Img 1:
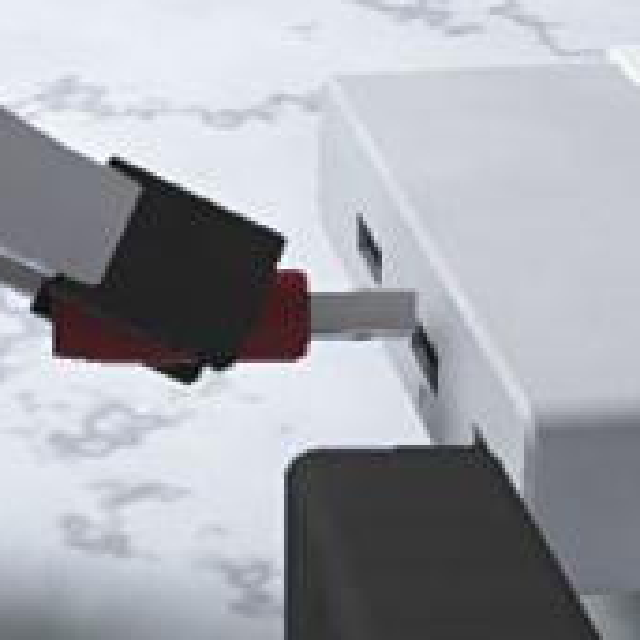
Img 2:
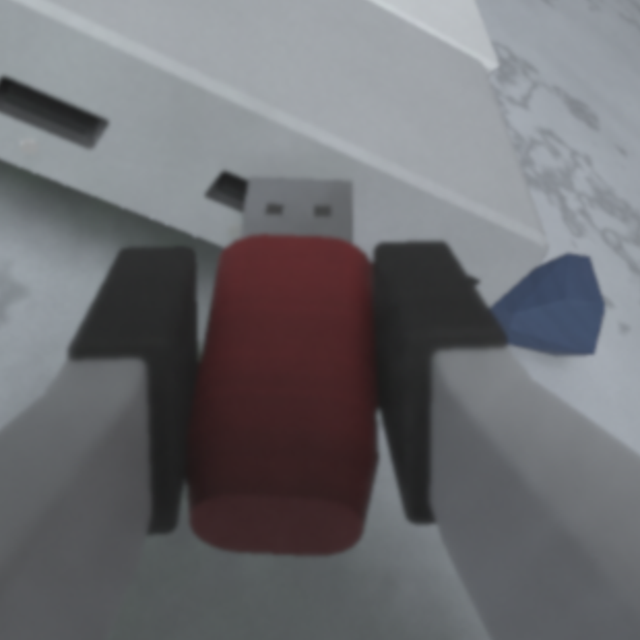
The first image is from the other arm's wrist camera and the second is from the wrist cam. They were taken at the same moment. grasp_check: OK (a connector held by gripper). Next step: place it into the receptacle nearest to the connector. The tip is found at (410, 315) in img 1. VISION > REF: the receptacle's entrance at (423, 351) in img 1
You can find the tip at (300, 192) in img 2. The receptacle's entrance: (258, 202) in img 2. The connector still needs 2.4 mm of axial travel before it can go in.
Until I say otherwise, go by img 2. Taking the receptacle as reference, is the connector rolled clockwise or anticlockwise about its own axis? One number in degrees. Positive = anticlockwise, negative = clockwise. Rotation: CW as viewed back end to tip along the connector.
32
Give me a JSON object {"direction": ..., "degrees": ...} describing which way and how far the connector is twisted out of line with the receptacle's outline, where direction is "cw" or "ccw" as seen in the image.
{"direction": "ccw", "degrees": 32}
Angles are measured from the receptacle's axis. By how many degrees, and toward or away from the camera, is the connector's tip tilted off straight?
3 degrees, away from the camera.
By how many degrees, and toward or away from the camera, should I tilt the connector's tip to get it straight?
3 degrees, toward the camera.
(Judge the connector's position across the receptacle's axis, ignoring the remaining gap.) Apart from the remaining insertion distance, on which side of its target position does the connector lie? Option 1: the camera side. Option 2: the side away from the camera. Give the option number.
1
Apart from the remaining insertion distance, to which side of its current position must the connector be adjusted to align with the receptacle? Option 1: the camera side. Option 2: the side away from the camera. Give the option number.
2
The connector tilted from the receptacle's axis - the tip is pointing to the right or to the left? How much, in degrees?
5° right
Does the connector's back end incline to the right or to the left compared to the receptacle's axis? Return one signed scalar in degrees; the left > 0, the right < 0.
5
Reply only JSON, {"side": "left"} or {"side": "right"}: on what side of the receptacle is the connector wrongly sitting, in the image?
{"side": "right"}
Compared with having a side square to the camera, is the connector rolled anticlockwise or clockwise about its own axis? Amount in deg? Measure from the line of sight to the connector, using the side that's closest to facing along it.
3° anticlockwise
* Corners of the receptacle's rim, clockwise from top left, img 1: (410, 306), (439, 357), (437, 398), (409, 345)
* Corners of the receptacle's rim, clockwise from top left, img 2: (223, 168), (313, 207), (291, 233), (201, 196)
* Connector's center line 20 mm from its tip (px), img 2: (291, 326)
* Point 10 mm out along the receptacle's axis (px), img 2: (258, 265)
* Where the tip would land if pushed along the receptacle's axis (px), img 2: (300, 178)
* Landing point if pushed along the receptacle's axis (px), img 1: (431, 313)
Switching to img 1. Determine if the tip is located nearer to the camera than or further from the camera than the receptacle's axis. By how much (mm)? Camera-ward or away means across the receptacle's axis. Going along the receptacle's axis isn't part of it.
4.8 mm nearer
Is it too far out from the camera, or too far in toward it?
Too far in toward the camera, 4.8 mm.
